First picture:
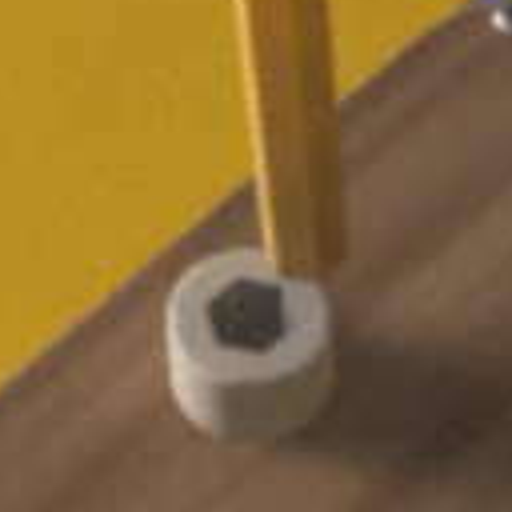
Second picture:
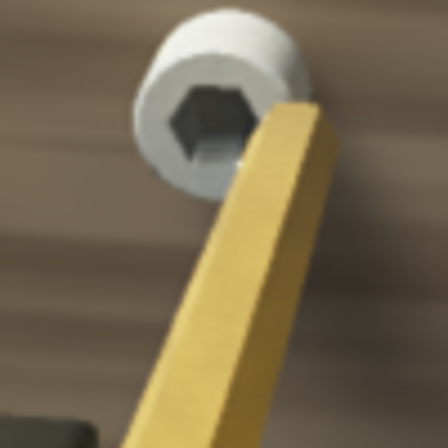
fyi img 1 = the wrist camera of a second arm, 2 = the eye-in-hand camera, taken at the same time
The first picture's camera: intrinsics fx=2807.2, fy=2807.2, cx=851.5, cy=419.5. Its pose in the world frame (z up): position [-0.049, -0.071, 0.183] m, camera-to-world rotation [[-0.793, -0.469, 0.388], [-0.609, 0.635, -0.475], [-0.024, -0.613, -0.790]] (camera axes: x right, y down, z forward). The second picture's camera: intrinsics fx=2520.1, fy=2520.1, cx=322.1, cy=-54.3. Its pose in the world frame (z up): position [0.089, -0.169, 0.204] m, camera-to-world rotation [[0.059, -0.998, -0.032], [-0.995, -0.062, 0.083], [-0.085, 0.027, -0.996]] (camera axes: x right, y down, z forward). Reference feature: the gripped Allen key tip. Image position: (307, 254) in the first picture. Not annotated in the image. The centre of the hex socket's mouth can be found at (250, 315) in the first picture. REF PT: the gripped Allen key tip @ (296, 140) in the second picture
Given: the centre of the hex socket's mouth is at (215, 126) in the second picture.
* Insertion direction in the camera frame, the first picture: [-0.17, 0.48, 0.86]
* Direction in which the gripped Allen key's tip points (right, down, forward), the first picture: [-0.10, 0.55, 0.83]
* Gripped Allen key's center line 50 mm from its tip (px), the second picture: (214, 378)
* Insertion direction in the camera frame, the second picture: [0.10, -0.27, 0.96]
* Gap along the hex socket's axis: 1.6 mm
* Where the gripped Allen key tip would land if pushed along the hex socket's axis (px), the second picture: (298, 132)
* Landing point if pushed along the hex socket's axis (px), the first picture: (307, 266)
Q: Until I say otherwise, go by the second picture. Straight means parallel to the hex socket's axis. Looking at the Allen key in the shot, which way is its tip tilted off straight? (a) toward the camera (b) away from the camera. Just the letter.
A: b
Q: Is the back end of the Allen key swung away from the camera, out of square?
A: No
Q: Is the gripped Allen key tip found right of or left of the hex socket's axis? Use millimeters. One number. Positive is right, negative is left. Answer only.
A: 5.7
